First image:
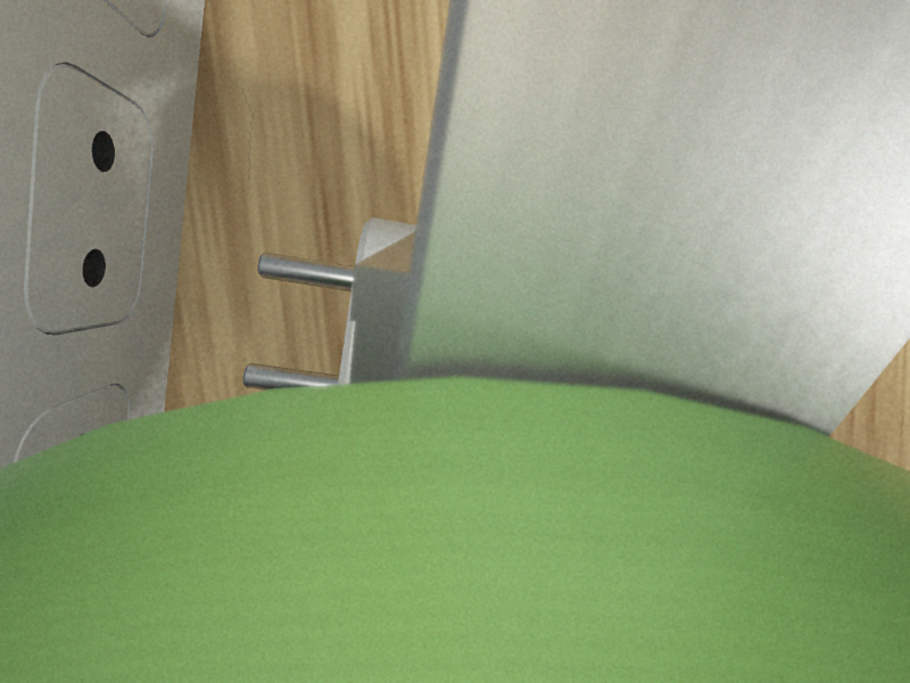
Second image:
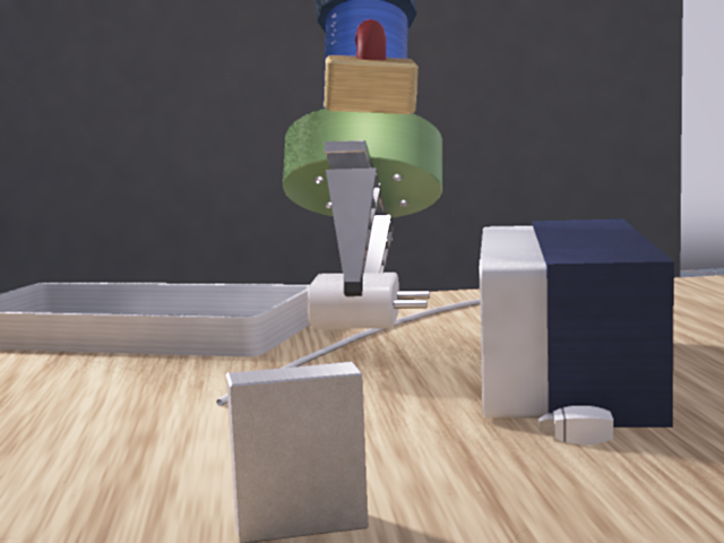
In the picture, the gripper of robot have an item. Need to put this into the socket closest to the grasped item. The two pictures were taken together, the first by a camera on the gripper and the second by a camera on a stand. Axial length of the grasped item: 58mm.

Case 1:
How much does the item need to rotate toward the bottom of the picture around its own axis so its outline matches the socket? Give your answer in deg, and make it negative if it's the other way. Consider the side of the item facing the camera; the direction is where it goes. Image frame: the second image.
-3

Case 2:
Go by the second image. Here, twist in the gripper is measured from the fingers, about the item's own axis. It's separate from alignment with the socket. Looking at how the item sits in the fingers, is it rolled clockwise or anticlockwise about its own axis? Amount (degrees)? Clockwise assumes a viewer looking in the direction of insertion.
Clockwise, 31 deg

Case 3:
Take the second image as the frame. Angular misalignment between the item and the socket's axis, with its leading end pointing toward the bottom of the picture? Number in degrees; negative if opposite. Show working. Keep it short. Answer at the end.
Leading end at [428, 299]
50 mm back along its center line: [329, 300]
If it were straight, that would be at [329, 300]
The difference has a component of 0.0 px toward the bottom of the picture
At about 1.98 px/mm, that's 0.0 / 1.98 = 0.0 mm
Its rear end leans asin(0.0 / 50) = 0° that way
=> 0

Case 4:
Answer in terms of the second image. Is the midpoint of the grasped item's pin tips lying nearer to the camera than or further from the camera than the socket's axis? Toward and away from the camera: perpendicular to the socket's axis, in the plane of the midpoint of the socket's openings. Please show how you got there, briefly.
The second image: leading end at [428, 299], socket at [482, 307]
The first image: leading end at [253, 320], socket at [99, 210]
Let g be the gap along the axis, d the offset away from the second image's camera, and s the offset downward in the second image
s ≈ -4.2 mm
In the second image it looks 26.7 mm out along the axis: 1.0 g - 0.01 d = 26.7
In the first image it looks 14.0 mm across the axis (down is positive): 0.99 d - 0.17 s = 14.0
Solving: g = 26.8 mm, d = 13.4 mm
=> Further
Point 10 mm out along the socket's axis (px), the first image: [162, 221]
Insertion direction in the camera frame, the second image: [0.99, -0.02, -0.13]
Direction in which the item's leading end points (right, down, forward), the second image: [0.99, -0.02, -0.13]
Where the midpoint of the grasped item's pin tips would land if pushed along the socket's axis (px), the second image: [483, 298]
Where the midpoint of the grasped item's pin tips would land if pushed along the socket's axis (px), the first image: [86, 295]

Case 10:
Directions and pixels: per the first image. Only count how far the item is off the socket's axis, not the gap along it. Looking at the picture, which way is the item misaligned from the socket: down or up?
Down

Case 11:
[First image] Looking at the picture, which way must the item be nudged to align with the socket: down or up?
Up
